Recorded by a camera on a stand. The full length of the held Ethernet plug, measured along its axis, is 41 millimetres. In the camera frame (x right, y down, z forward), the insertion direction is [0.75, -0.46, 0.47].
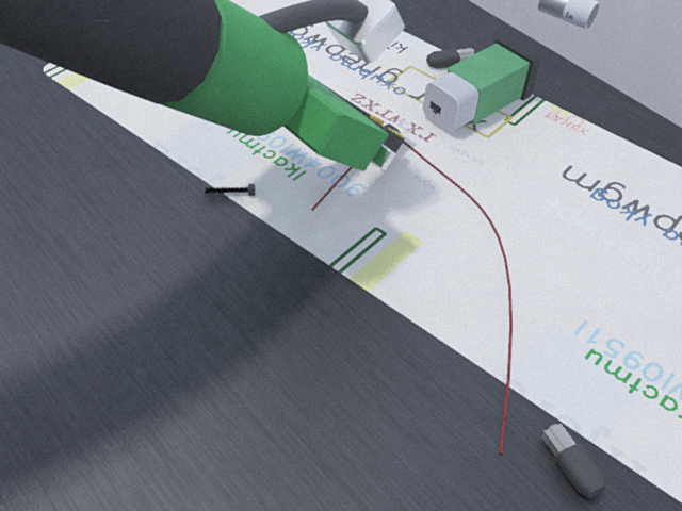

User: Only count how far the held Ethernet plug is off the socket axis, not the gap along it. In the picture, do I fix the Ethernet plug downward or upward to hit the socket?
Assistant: Fix it upward in the picture.

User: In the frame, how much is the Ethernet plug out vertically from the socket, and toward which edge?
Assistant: 1.8 mm, toward the bottom edge

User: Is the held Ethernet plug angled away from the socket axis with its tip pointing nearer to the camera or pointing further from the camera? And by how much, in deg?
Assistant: 5° further

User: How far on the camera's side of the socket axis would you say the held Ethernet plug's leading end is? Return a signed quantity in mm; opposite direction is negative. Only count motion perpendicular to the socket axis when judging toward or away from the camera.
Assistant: -1.4

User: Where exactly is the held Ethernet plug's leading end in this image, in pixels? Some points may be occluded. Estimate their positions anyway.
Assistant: (406, 125)

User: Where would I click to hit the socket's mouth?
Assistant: (435, 107)

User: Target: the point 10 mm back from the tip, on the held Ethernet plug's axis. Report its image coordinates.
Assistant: (398, 130)

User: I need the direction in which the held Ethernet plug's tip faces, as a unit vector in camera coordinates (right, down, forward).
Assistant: [0.72, -0.43, 0.54]

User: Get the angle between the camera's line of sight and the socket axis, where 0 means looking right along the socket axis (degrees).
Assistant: 51

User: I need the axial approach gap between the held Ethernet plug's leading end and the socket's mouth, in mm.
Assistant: 31.6

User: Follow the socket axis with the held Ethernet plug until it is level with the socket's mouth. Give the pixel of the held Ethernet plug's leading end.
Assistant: (435, 110)

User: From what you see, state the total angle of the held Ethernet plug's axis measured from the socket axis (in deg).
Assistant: 5
